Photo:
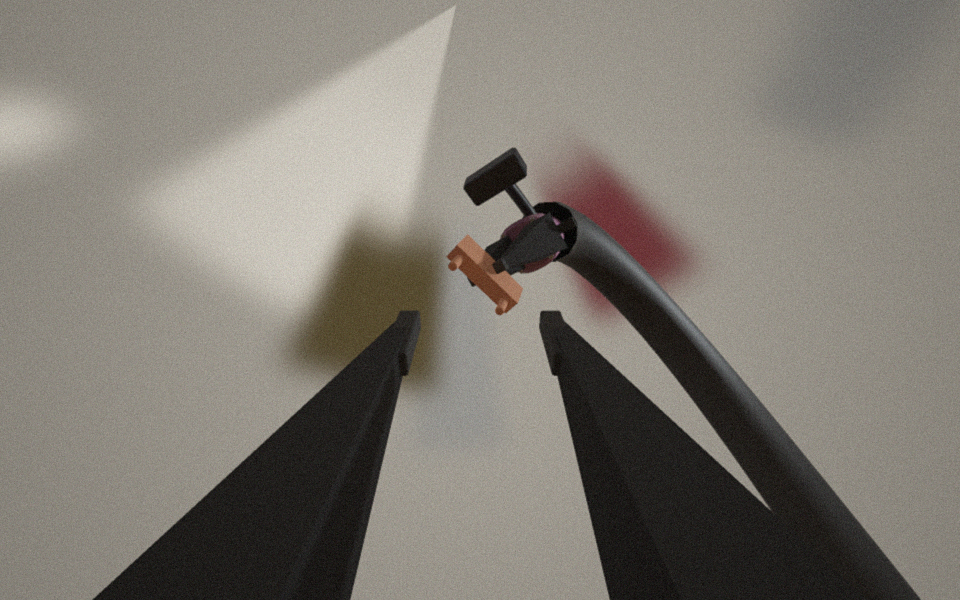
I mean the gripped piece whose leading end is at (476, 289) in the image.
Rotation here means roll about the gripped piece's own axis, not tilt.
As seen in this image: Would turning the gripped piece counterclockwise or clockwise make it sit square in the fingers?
Clockwise
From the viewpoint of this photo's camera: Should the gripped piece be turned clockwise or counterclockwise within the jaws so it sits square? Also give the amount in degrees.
Clockwise, 15°
